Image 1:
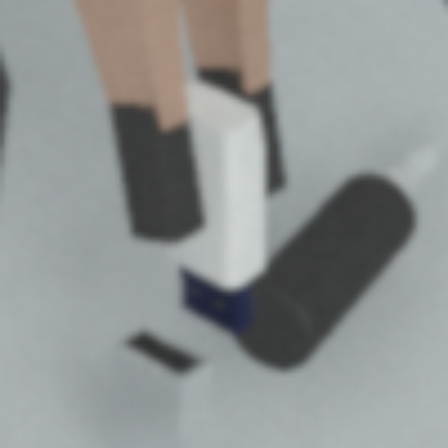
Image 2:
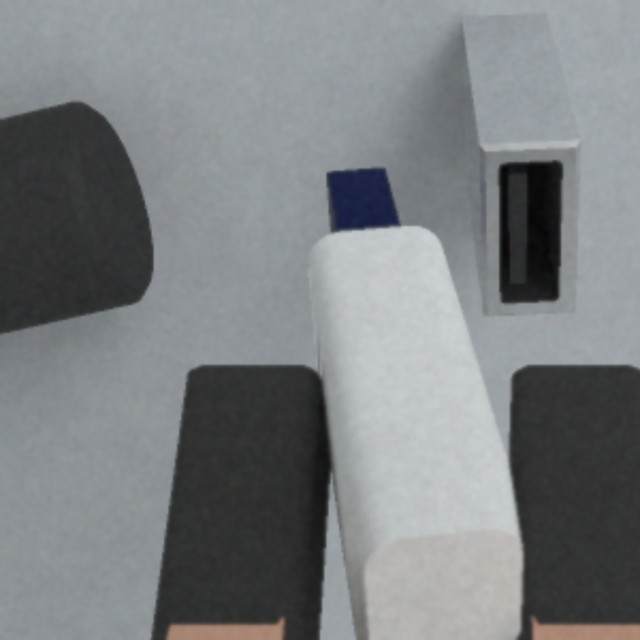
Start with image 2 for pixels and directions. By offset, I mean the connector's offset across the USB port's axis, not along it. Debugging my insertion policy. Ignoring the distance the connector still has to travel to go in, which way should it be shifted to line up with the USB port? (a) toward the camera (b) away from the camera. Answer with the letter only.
b
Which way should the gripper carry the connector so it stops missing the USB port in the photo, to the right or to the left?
It should carry it to the right.
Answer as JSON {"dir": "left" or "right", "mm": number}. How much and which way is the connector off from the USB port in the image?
{"dir": "left", "mm": 13}
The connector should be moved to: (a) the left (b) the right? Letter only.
b
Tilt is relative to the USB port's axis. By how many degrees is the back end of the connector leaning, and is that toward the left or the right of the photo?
6°, toward the right.
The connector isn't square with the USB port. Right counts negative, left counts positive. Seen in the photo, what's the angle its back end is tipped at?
-6°
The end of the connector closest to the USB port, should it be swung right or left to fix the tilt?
It should be swung right.
